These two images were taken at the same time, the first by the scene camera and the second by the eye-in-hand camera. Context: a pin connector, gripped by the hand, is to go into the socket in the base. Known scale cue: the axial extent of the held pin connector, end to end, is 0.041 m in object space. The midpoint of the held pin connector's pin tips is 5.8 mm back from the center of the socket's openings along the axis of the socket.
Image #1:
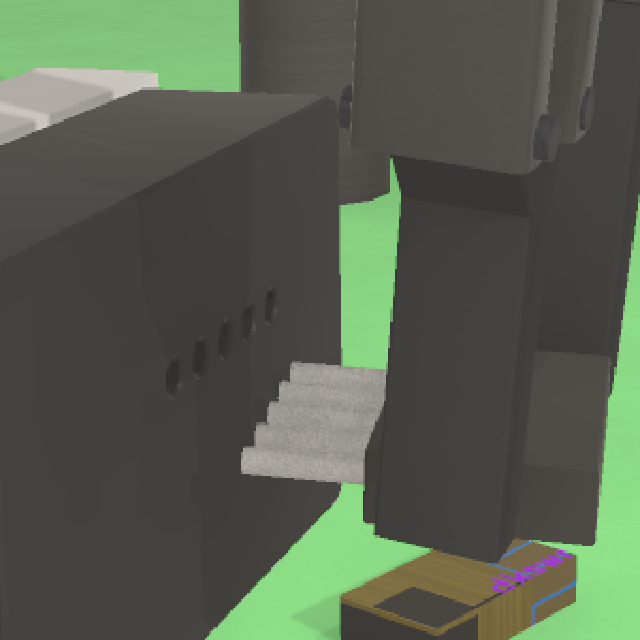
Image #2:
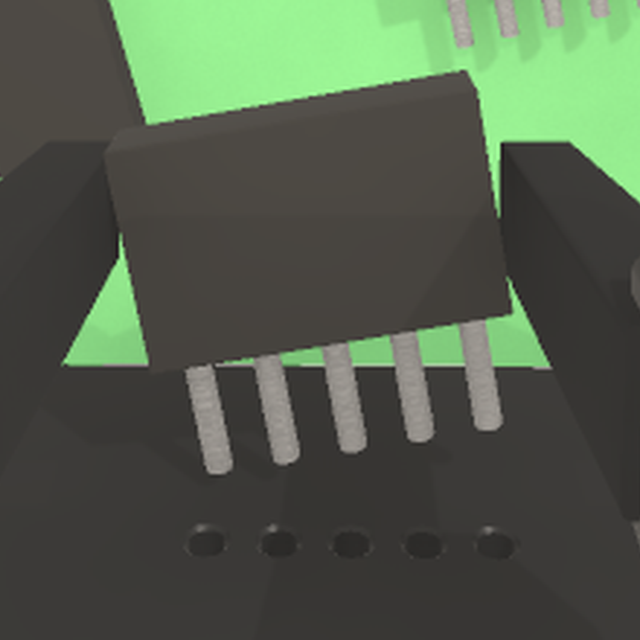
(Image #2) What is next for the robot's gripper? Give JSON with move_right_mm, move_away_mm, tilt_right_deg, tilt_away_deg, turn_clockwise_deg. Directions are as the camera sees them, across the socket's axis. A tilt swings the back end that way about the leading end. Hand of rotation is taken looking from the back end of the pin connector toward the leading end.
{"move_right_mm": -0.2, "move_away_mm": -9.1, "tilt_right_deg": 10, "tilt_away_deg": -2, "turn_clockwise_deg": 1}

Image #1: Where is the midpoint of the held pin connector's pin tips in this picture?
[269, 414]

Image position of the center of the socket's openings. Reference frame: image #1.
[225, 339]

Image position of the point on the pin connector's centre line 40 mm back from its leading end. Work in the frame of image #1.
[593, 443]

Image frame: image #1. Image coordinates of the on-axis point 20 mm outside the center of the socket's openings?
[377, 354]

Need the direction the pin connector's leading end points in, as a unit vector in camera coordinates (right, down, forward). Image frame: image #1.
[-0.97, -0.06, 0.24]

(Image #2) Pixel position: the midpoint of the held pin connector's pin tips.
[353, 445]

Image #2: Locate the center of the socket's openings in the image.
[351, 541]

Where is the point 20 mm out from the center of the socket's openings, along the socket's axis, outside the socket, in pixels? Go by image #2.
[352, 377]

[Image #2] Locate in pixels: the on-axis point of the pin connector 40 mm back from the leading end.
[291, 120]

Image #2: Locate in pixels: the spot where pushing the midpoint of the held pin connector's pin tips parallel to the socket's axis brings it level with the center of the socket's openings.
[353, 489]

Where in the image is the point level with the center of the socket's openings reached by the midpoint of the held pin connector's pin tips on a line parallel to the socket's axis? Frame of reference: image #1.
[226, 409]

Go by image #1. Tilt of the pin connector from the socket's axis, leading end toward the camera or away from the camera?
Toward

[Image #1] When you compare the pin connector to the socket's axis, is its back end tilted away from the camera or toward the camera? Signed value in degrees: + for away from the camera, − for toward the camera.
10
